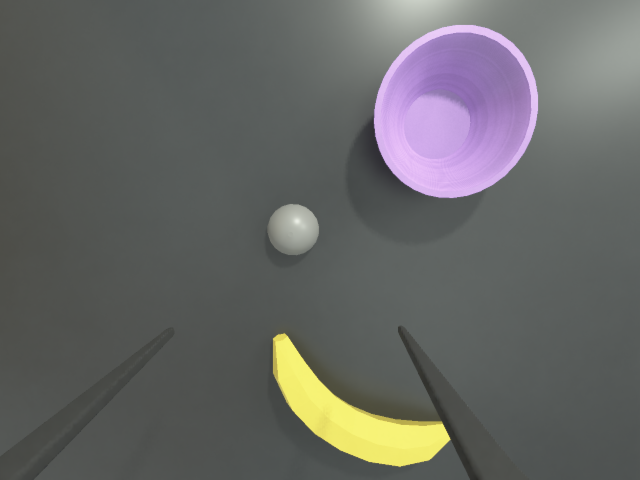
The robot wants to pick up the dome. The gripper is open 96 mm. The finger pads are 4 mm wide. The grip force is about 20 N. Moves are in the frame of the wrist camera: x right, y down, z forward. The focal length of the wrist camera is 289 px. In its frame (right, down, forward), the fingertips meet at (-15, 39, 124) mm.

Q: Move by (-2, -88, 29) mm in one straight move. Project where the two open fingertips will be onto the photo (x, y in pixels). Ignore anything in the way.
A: (198, 147) and (380, 143)

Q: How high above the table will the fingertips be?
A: 39 mm

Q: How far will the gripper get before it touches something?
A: All the way
